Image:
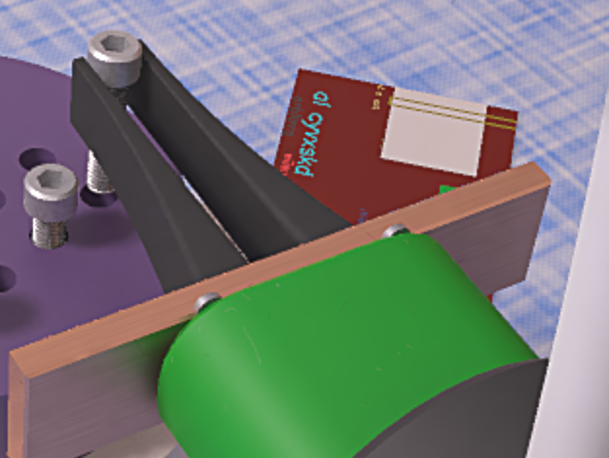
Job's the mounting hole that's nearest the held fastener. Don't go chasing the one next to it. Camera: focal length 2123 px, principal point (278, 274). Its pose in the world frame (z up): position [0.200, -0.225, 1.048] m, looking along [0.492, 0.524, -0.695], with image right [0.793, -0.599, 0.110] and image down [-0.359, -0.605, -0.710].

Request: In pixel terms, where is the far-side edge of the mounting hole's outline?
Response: (99, 182)
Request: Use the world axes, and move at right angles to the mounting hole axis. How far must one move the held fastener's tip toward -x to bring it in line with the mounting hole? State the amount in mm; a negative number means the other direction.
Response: 1
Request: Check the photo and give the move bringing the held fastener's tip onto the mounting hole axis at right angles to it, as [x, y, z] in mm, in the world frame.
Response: [-0.8, -0.2, 0.0]
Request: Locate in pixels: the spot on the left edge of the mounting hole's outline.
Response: (79, 193)
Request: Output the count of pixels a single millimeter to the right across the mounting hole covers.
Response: 5.6
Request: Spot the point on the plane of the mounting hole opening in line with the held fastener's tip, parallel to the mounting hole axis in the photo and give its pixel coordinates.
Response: (102, 192)
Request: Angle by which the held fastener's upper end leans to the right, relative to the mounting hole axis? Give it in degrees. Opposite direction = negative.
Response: 1
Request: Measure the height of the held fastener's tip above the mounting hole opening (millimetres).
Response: 2 mm
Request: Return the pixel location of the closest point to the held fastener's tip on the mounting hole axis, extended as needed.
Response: (99, 186)
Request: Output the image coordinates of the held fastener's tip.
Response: (102, 184)
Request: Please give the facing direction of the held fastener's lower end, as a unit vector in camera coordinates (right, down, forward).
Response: [-0.12, 0.75, 0.65]
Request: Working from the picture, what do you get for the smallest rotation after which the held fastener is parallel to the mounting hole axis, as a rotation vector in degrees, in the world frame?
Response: [2, -3, 0]
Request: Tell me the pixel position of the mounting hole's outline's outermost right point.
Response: (117, 196)
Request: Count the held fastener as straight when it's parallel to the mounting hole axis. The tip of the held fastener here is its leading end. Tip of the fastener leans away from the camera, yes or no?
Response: No
